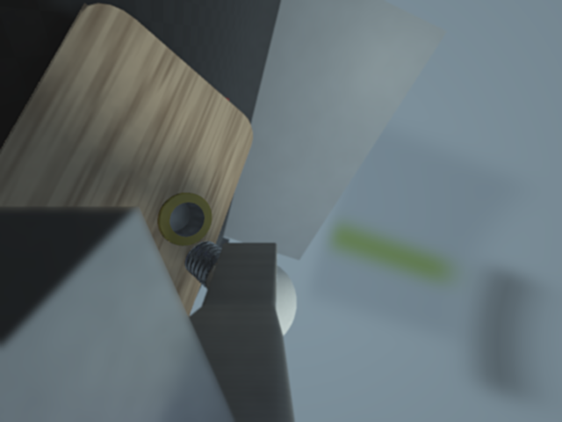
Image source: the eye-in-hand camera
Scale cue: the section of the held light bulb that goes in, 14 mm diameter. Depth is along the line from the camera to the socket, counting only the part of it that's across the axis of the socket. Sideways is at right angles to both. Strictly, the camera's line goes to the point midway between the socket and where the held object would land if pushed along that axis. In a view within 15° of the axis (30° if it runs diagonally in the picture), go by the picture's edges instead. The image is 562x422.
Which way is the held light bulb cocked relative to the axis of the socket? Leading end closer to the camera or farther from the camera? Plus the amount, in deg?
Closer, 14 degrees

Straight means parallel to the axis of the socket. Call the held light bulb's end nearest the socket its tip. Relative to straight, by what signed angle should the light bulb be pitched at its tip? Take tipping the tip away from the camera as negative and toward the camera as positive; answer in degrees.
-14°

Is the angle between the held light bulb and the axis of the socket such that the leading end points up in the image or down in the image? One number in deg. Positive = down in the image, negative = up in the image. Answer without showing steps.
-10
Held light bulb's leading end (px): [200, 256]
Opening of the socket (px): [188, 219]
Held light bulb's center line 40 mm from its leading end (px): [280, 321]
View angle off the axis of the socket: 26 degrees
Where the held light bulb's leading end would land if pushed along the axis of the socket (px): [185, 248]
